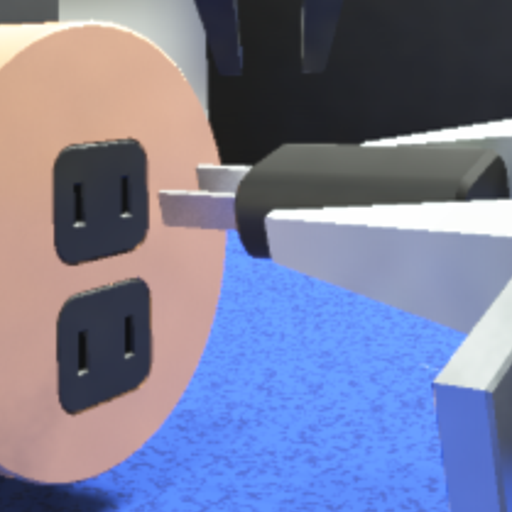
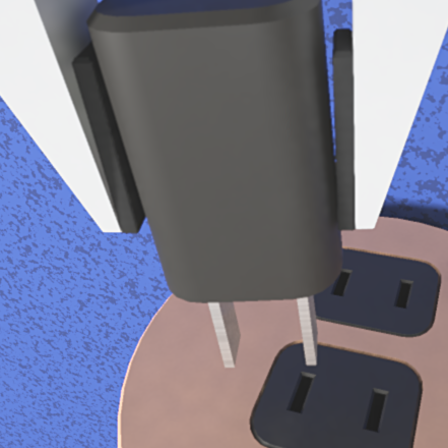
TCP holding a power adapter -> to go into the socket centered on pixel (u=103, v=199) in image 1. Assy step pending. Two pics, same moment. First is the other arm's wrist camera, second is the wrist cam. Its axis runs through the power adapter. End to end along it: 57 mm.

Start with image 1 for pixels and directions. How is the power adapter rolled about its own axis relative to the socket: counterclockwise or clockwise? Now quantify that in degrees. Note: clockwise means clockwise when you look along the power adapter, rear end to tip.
Counterclockwise, 15 degrees
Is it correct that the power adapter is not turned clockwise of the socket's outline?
Yes
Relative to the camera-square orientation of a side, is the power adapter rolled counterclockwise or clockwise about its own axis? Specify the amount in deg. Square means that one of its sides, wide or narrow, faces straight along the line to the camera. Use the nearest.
Counterclockwise, 23 degrees
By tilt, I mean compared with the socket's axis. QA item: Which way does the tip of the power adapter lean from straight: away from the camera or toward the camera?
The tip leans 3° toward the camera.
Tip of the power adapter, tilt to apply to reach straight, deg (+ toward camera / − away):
-3°
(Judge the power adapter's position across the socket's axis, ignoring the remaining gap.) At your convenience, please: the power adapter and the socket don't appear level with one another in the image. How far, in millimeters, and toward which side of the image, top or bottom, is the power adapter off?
Toward the top, 1.8 mm
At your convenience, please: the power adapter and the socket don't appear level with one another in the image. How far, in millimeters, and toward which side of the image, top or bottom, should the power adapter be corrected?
Toward the bottom, 1.8 mm
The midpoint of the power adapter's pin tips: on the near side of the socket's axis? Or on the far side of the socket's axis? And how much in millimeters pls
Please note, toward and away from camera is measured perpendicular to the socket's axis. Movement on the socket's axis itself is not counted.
Far side, 10.3 mm
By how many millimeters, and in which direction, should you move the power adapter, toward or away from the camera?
10.3 mm toward the camera
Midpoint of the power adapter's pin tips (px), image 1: (180, 194)
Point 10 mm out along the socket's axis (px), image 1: (147, 202)
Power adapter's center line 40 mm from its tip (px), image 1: (384, 205)
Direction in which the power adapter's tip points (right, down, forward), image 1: [-0.86, 0.01, 0.51]
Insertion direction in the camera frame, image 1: [-0.83, 0.01, 0.55]
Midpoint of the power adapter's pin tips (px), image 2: (272, 351)
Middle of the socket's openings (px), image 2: (338, 400)
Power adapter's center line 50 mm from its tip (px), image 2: (216, 56)
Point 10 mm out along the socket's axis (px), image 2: (336, 361)
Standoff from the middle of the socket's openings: 9.3 mm
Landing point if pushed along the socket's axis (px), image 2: (277, 387)
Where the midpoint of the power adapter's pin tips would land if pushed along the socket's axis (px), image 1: (140, 192)
